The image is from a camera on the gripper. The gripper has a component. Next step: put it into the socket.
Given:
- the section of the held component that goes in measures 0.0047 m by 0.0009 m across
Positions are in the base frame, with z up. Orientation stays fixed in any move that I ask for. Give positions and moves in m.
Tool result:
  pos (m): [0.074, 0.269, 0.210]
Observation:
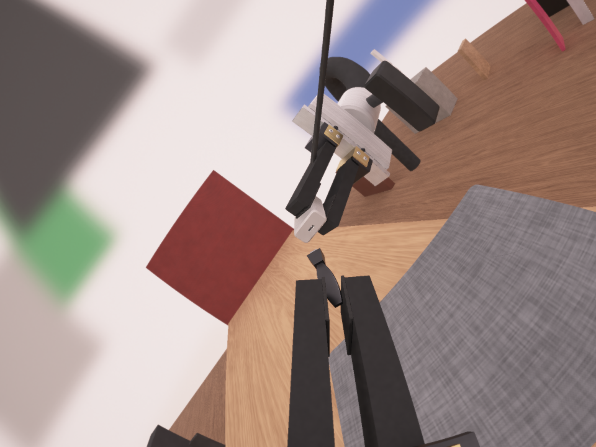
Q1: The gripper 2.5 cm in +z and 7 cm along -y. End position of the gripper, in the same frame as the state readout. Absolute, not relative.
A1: [0.074, 0.199, 0.235]
